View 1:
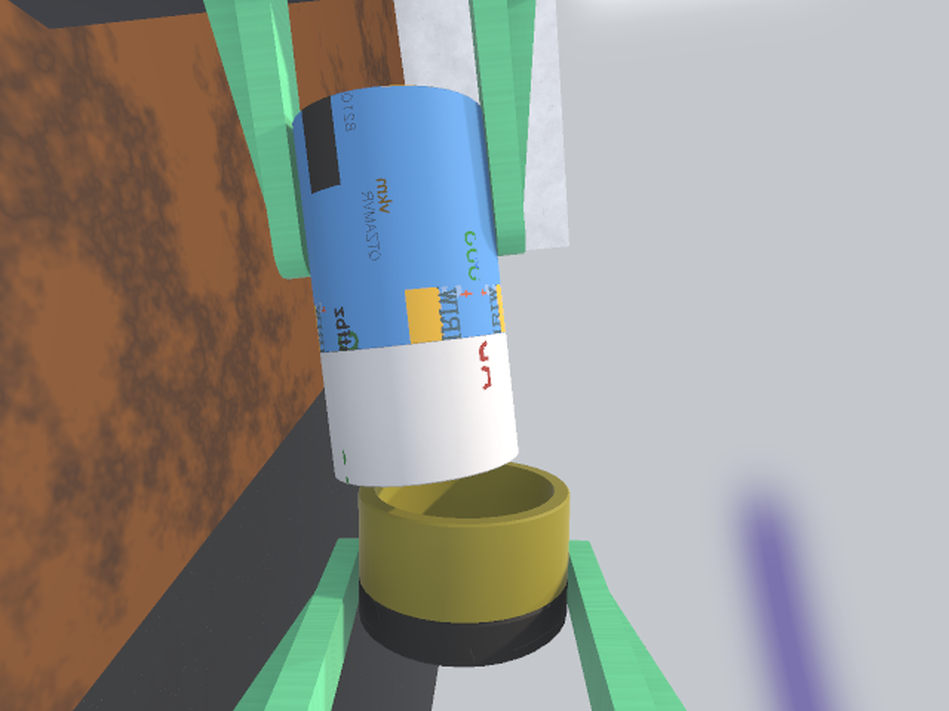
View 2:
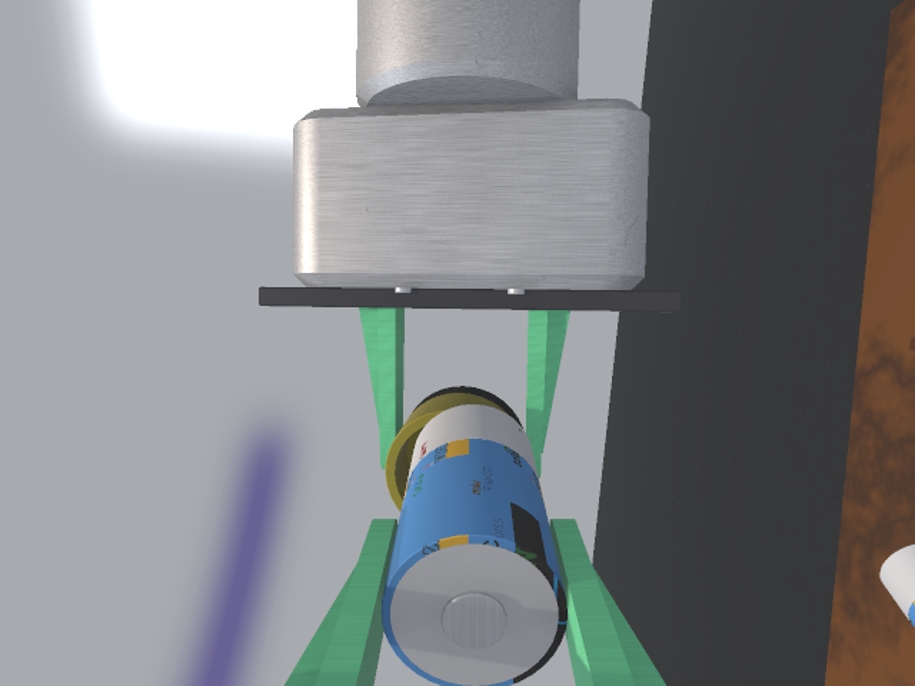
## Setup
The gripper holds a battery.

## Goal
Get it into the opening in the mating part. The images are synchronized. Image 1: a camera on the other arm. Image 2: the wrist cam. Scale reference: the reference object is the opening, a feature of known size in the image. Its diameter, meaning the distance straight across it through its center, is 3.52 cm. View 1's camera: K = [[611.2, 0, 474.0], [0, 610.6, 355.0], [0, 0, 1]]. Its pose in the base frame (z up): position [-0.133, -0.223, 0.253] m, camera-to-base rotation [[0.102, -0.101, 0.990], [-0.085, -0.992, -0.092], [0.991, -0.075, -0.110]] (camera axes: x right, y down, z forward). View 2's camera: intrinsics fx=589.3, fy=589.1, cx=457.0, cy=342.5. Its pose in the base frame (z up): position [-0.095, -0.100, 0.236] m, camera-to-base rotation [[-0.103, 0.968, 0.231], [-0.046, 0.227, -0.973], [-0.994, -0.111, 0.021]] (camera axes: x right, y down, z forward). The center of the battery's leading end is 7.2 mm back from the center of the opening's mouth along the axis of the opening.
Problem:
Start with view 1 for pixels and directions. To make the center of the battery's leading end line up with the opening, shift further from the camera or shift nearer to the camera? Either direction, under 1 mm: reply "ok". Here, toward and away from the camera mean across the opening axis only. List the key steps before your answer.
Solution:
View 1: tip at (427, 462), opening at (464, 485)
View 2: tip at (472, 459), opening at (453, 477)
Let g be the gap along the axis, d the offset away from view 1's camera, and s the offset to the right in view 1
s ≈ -7.0 mm
In view 1 it looks 4.1 mm out along the axis: 0.95 g + 0.31 d + 0.01 s = 4.1
In view 2 it looks -6.3 mm out along the axis: 0.45 g + 0.84 d + 0.31 s = -6.3
Solving: g = 7.3 mm, d = -8.8 mm
Answer: Further
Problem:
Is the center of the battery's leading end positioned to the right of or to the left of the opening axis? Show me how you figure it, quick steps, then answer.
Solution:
Tip at (427, 462), opening at (464, 485)
Gap along the axis ≈ 7.2 mm
Pushed straight in, it lands at (427, 500)
Its miss has a component of 36.9 px to the left
Scale that way ≈ 5.28 px/mm
Offset = 36.9 / 5.28 = 7.0 mm
Answer: Left
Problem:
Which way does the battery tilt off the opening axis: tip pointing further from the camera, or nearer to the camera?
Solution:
Nearer
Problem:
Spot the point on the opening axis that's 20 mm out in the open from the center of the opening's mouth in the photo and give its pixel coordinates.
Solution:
(466, 385)
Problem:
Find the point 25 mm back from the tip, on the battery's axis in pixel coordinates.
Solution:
(412, 324)
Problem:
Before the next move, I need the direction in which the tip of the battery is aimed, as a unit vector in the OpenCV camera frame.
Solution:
[0.11, 0.99, 0.05]
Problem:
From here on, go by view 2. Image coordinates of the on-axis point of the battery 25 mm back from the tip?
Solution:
(473, 508)
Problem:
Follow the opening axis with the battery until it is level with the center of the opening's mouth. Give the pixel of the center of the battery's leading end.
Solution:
(475, 449)
